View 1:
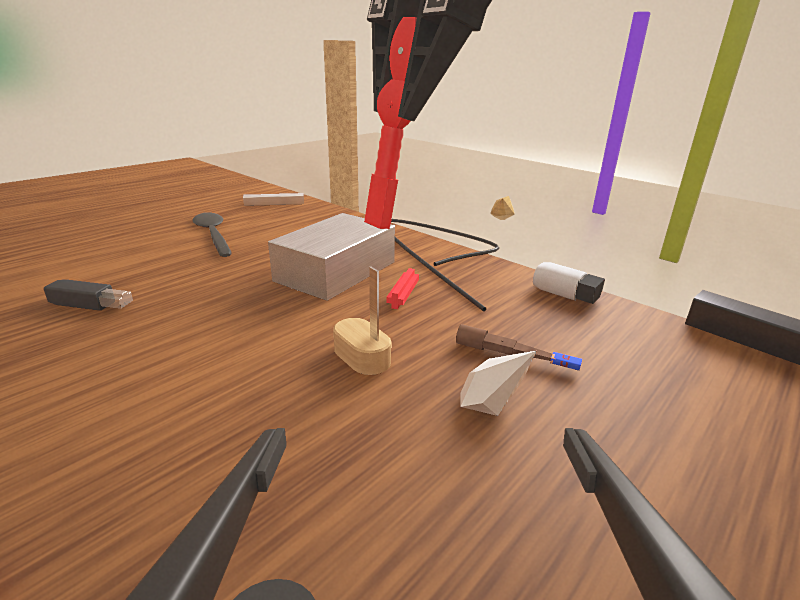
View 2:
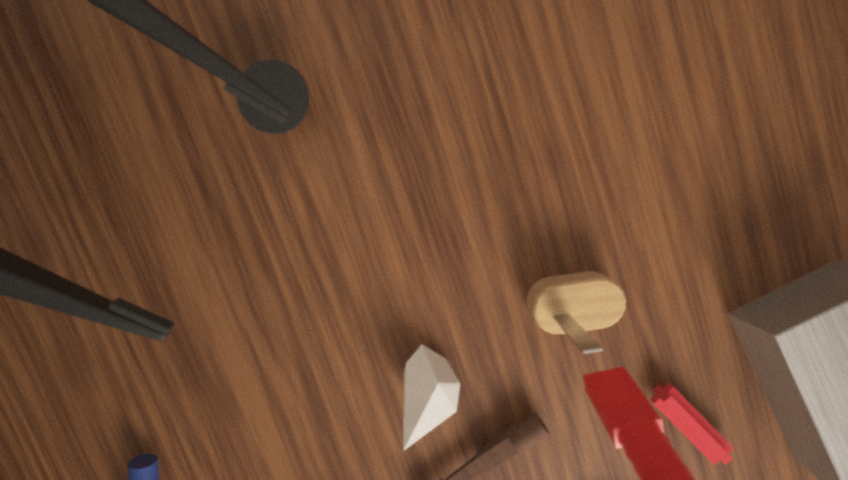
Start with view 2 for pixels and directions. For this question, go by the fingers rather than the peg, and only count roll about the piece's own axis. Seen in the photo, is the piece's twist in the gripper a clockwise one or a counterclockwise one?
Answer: It's a counterclockwise twist.
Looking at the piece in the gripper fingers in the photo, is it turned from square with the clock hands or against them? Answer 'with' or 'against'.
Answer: against
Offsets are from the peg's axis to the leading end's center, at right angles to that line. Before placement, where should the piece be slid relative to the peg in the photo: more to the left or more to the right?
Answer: It should be slid more to the right.
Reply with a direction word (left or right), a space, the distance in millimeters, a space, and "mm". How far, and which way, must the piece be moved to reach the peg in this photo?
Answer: right 5 mm
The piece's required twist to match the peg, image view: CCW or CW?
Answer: CW
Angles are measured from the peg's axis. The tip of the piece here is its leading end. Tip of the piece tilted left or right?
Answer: Left
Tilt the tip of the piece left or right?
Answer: Right
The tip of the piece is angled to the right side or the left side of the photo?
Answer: It is angled to the left side.
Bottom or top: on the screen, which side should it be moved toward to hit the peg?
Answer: bottom
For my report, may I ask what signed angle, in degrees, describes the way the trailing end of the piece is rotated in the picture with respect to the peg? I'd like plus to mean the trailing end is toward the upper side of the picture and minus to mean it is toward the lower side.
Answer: -12°
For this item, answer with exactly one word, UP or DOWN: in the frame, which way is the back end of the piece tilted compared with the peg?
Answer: DOWN
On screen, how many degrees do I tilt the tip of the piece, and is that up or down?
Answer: 12°, down
